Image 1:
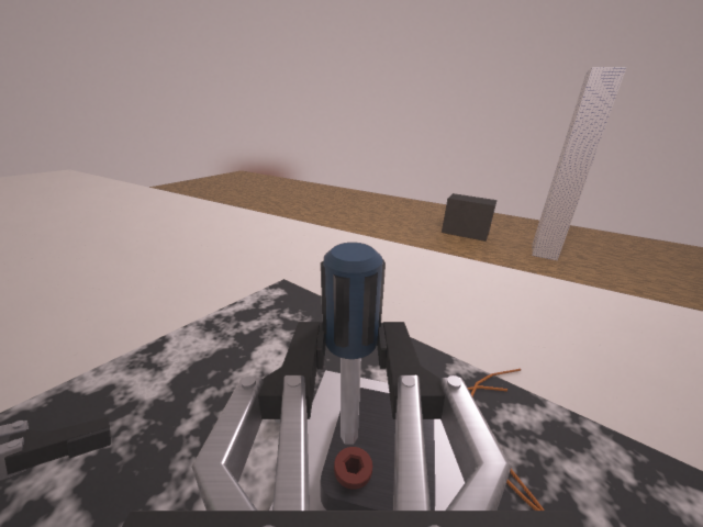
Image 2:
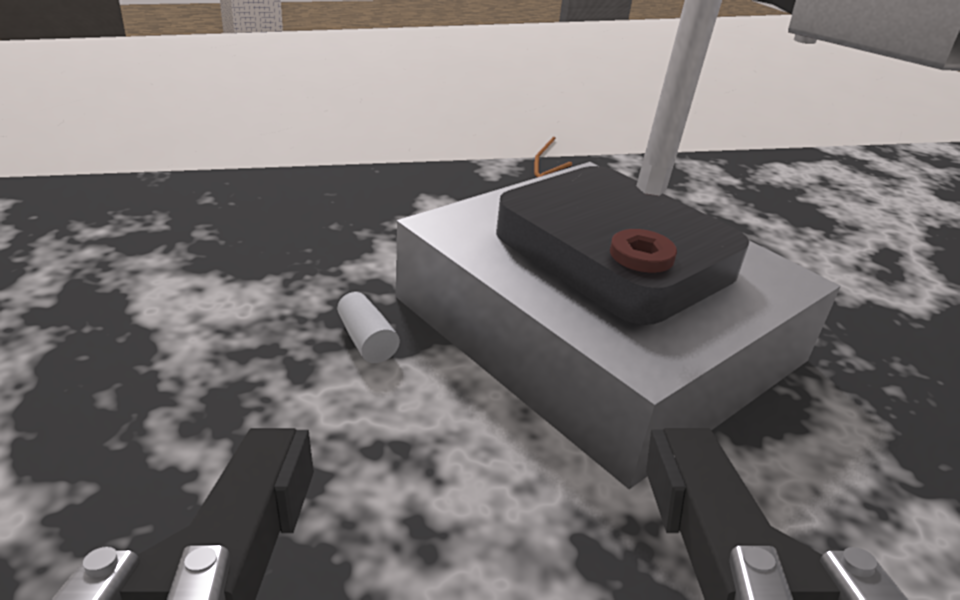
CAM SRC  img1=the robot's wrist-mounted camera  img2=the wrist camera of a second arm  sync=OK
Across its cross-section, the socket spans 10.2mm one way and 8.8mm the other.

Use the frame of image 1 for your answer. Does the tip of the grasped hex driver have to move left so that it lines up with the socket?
no

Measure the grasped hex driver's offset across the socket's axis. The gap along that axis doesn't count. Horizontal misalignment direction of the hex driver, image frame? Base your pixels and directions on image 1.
left

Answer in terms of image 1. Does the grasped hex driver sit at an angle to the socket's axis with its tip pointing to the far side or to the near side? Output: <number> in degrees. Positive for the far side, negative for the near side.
3

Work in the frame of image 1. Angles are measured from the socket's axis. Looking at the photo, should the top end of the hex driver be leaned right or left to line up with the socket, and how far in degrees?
Right, 2°

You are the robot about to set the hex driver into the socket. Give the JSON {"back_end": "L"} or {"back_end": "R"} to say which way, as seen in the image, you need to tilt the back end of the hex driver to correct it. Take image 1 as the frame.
{"back_end": "R"}

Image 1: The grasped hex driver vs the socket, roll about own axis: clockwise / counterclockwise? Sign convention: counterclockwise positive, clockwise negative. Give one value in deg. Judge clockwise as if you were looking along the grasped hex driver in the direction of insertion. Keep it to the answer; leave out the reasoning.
12

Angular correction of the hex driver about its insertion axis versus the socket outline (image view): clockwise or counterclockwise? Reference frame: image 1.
clockwise
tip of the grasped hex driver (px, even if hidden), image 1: x=349, y=437
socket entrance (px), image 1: x=353, y=464
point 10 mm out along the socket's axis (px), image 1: x=354, y=452
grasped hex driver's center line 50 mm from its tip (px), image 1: x=350, y=370
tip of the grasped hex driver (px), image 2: x=650, y=189
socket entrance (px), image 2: x=644, y=244
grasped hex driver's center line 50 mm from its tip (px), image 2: x=695, y=28
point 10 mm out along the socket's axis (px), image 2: x=651, y=217
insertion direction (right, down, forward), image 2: [-0.08, 0.82, 0.56]
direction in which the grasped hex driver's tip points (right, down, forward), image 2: [-0.10, 0.79, 0.61]
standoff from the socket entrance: 20.8 mm
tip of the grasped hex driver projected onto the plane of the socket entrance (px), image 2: x=637, y=246
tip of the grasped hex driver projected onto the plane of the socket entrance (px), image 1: x=347, y=462

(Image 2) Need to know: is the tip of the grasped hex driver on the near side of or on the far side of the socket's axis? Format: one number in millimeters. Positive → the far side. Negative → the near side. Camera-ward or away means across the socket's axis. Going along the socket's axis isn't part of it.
-2.8

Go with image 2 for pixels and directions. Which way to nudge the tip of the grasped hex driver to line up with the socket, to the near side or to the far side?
far side
